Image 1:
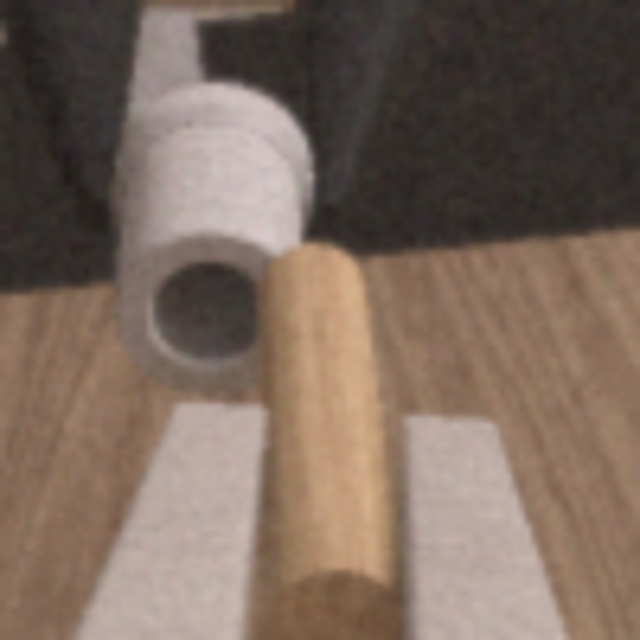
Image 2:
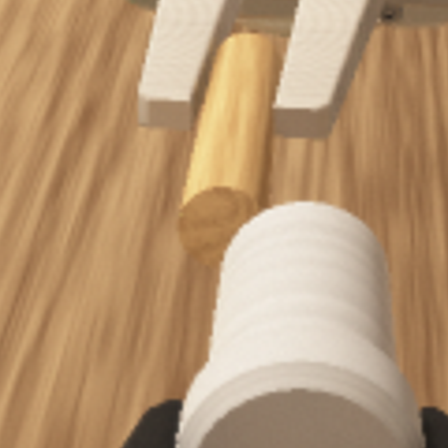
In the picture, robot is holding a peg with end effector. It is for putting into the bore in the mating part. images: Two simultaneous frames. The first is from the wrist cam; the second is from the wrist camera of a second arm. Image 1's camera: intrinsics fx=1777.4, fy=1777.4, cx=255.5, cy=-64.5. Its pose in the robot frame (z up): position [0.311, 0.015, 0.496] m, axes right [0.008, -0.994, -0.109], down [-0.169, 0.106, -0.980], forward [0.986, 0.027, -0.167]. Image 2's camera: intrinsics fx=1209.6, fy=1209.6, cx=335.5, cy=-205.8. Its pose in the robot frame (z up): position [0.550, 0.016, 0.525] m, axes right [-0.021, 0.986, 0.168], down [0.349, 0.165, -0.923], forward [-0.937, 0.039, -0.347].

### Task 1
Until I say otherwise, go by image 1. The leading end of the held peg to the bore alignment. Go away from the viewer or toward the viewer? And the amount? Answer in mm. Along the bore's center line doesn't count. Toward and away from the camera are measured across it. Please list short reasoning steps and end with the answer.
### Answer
Image 1: tip at [311, 291], bore at [209, 315]
Image 2: tip at [222, 227], bore at [305, 276]
Let g be the gap along the axis, d the offset away from image 1's camera, and s the offset to the right in image 1
s ≈ 8.6 mm
In image 1 it looks -2.2 mm out along the axis: 0.52 g + 0.85 d - 0.05 s = -2.2
In image 2 it looks 4.4 mm out along the axis: 0.54 g - 0.84 d + 0.04 s = 4.4
Solving: g = 2.2 mm, d = -3.4 mm
Answer: Away, 3.4 mm
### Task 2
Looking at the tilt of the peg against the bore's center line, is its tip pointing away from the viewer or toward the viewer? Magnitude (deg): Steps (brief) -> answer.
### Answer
Tip at [311, 291]
30 mm back along its center line: [328, 521]
If it were straight, that would be at [328, 521]
The difference has a component of 0.0 px away from the viewer
At about 12.26 px/mm, that's 0.0 / 12.26 = 0.0 mm
Its tail end leans asin(0.0 / 30) = 0° that way
Answer: 0°
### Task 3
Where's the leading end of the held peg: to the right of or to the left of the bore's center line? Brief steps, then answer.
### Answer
Tip at [311, 291], bore at [209, 315]
Gap along the axis ≈ 2.1 mm
Pushed straight in, it lands at [310, 278]
Its miss has a component of 101.3 px to the right
Scale that way ≈ 11.73 px/mm
Offset = 101.3 / 11.73 = 8.6 mm
Answer: Right
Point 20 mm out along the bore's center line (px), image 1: [205, 458]
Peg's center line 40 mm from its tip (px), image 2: [247, 65]
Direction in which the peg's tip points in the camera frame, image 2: [0.01, 0.19, -0.98]
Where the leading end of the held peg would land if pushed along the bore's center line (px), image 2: [220, 239]
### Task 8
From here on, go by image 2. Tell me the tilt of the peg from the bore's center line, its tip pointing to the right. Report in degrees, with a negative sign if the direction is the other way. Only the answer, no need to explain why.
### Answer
0
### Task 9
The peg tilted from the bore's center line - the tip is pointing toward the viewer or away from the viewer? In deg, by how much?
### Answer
0°
